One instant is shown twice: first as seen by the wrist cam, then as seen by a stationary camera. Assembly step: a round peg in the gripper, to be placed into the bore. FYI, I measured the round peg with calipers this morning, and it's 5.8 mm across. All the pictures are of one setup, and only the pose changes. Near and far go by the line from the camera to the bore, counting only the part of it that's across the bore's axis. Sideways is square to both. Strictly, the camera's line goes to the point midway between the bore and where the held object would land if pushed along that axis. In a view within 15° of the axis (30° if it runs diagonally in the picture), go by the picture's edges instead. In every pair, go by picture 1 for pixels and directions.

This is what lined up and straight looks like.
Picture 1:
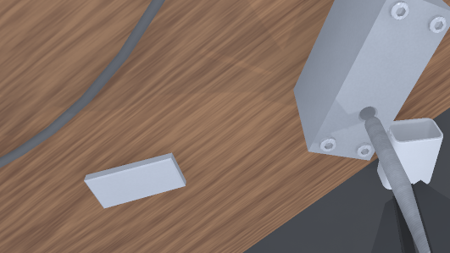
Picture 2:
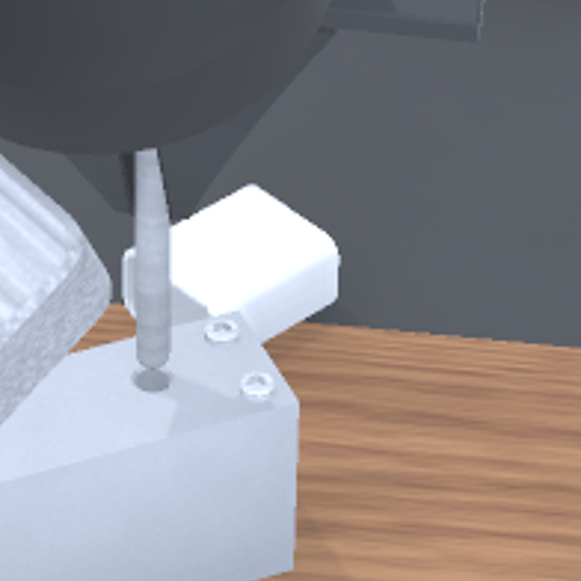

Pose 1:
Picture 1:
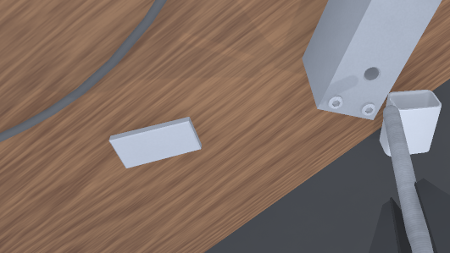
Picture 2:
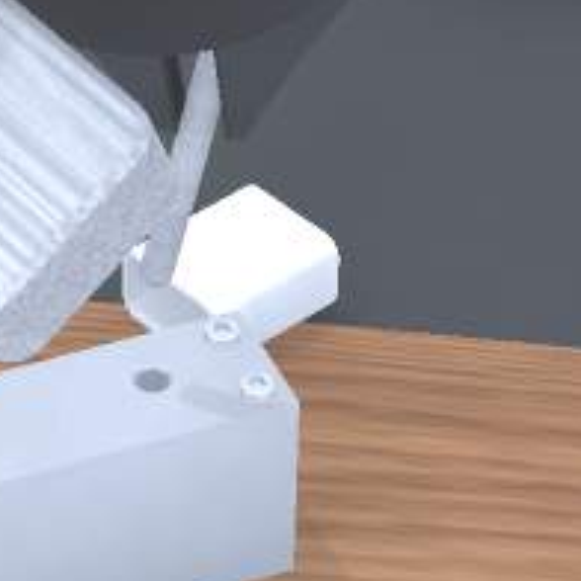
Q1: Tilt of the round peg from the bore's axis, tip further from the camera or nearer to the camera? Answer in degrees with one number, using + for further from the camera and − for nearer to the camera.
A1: -2.2
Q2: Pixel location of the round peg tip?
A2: [389, 107]
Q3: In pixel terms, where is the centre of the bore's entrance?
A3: [372, 74]
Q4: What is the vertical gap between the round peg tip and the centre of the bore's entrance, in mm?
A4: 21.0 mm

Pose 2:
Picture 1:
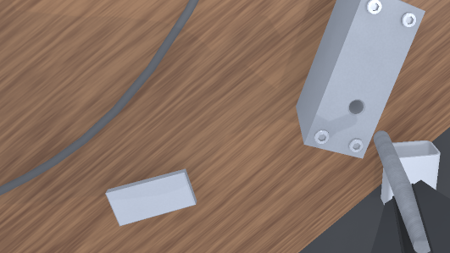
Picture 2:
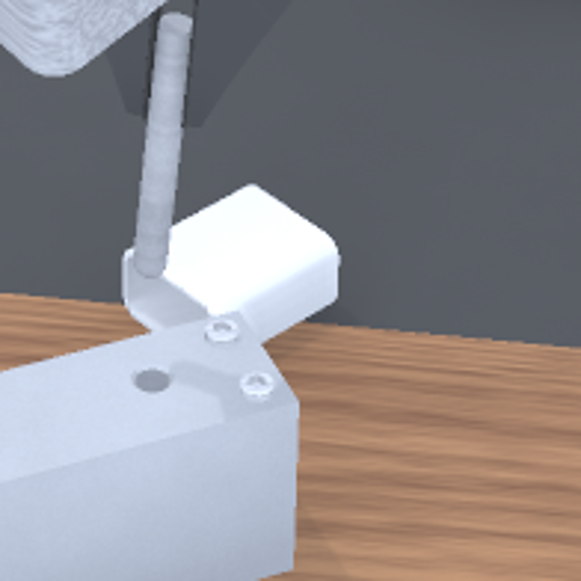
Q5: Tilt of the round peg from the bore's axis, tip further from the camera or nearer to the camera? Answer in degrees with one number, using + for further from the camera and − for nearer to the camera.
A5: -0.1
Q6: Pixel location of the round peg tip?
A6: [379, 134]
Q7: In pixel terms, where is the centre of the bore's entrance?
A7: [356, 107]
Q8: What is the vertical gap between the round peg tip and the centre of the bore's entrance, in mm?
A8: 18.3 mm

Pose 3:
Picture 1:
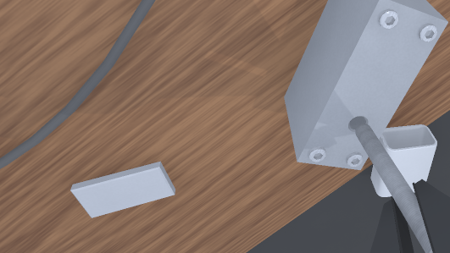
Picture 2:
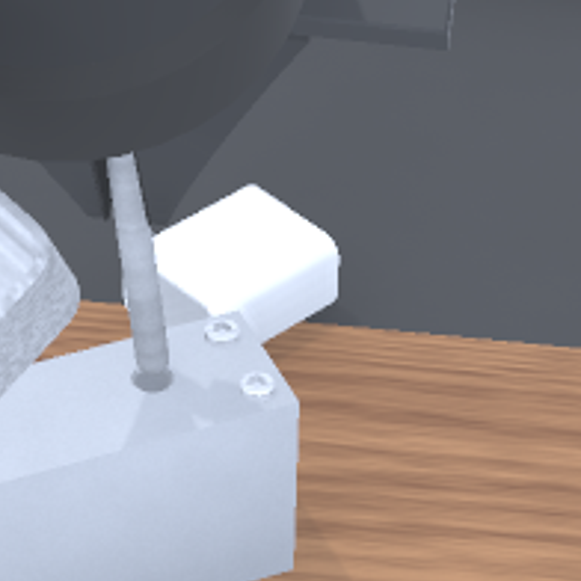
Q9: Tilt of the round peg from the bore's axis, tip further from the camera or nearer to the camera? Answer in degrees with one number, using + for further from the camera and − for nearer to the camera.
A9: 2.0
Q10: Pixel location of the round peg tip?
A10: [360, 127]
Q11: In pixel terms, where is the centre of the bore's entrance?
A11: [358, 124]
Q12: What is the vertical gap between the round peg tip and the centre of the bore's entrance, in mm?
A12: 0.2 mm
